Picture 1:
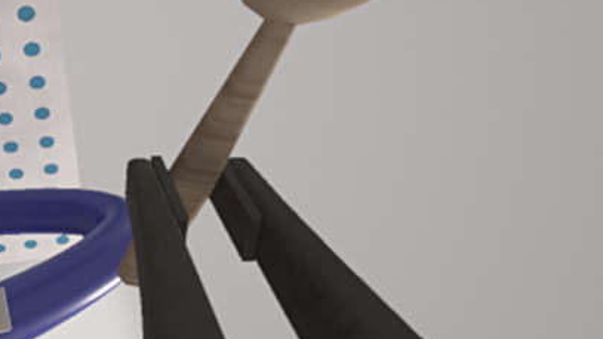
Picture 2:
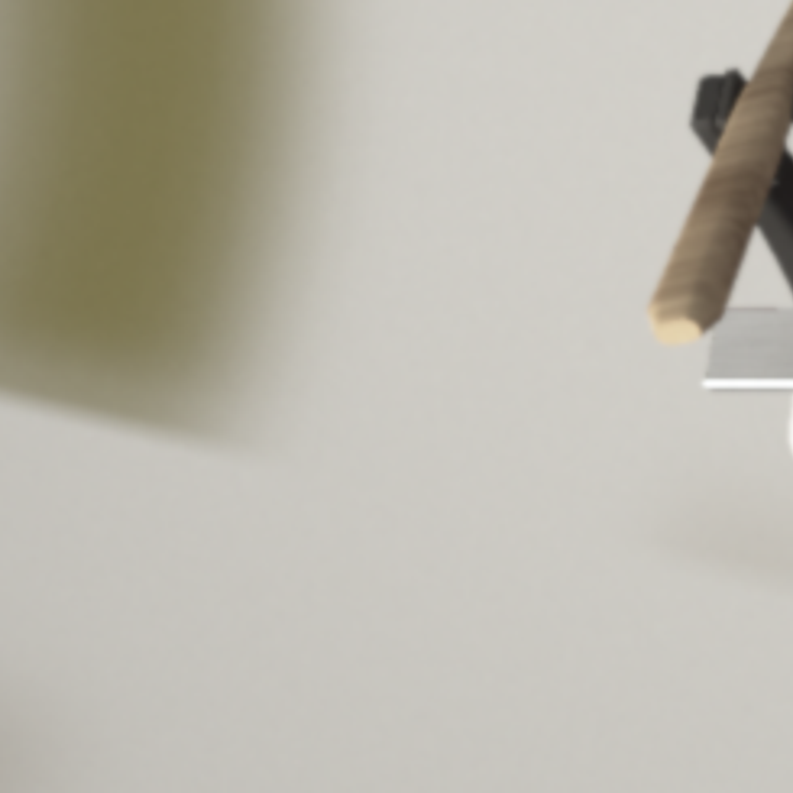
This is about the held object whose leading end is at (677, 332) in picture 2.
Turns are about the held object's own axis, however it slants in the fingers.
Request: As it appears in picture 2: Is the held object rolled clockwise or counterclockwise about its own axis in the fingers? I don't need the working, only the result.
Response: counterclockwise

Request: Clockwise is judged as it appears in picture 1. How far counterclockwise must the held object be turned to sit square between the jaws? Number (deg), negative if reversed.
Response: 8
